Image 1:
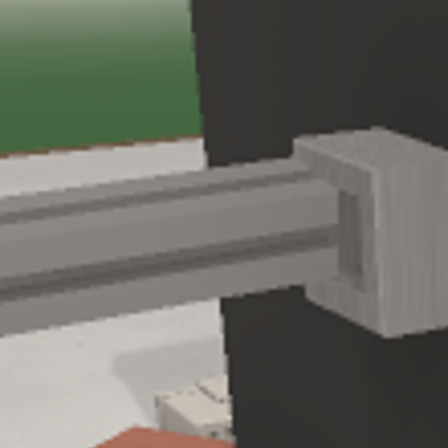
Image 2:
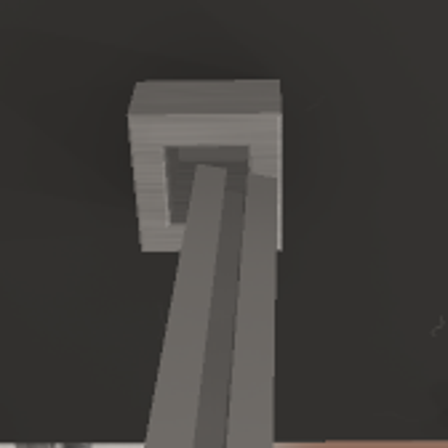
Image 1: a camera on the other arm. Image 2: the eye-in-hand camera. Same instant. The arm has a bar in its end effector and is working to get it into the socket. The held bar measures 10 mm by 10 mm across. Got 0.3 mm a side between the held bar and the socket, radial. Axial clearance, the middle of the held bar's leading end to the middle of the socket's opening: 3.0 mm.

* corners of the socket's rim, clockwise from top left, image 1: (311, 181), (357, 199), (363, 294), (318, 273)

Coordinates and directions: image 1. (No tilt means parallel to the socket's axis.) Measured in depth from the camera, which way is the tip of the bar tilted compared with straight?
Toward the camera

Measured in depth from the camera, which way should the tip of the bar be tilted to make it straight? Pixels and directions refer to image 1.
Away from the camera

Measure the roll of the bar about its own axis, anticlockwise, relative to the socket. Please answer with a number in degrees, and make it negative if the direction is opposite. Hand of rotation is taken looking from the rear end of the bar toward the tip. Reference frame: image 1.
-10.9

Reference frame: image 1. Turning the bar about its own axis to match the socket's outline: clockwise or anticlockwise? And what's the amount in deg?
10.9° anticlockwise
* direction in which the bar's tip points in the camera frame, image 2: [0.03, -0.63, 0.77]
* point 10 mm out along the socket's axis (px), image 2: (204, 224)
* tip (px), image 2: (230, 207)

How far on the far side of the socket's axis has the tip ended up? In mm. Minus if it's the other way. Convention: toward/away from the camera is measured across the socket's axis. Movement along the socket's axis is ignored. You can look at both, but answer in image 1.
-2.2
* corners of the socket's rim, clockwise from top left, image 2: (163, 148), (248, 147), (249, 224), (169, 225)

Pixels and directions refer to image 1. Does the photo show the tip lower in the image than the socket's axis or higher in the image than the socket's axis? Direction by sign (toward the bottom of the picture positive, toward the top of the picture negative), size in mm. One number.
-2.5

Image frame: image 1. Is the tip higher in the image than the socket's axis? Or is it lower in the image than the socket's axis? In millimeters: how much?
2.5 mm higher
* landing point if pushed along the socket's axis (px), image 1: (341, 213)
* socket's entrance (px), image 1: (337, 237)

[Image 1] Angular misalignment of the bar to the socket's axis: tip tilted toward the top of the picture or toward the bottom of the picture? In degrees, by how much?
0.7° up
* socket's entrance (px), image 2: (207, 187)
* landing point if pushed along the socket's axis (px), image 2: (231, 197)
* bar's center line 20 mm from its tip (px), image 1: (144, 244)
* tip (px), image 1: (317, 217)

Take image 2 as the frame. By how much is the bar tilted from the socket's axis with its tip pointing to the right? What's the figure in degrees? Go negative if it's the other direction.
1.4
